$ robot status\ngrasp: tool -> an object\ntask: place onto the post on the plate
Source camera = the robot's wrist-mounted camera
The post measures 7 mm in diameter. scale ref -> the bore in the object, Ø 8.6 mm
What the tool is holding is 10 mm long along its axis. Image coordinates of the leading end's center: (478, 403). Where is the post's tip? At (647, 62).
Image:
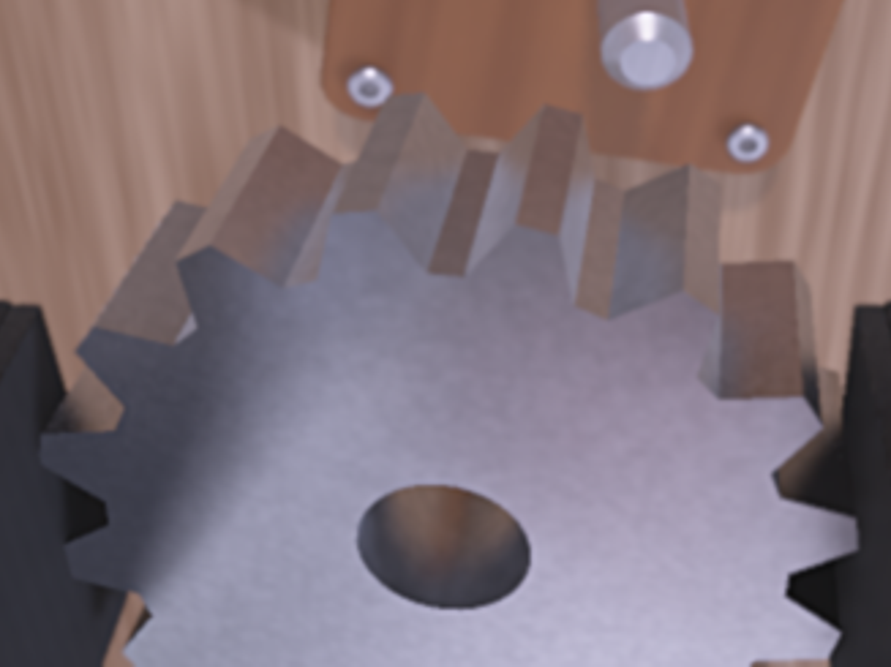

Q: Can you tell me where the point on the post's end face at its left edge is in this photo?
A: (620, 63)
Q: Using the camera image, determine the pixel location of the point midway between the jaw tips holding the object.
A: (462, 458)
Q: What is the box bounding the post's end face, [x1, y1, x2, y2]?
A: [620, 39, 675, 84]
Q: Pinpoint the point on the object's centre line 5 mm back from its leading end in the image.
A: (462, 472)
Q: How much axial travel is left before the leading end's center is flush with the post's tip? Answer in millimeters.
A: 32.9 mm
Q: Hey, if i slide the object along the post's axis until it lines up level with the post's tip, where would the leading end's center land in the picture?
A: (494, 70)
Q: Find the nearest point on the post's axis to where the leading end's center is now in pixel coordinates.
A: (690, 390)
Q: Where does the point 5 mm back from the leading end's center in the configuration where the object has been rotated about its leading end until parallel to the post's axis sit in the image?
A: (474, 478)
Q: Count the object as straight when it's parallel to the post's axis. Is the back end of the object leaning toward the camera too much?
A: Yes
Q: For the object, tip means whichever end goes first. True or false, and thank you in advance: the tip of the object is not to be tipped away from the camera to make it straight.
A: True
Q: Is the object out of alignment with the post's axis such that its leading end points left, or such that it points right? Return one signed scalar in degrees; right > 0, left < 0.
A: 7
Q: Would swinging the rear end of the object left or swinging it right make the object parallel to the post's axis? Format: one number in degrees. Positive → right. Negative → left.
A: 7
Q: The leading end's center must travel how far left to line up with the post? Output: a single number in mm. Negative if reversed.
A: -11.7
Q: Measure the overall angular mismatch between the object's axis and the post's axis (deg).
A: 9°
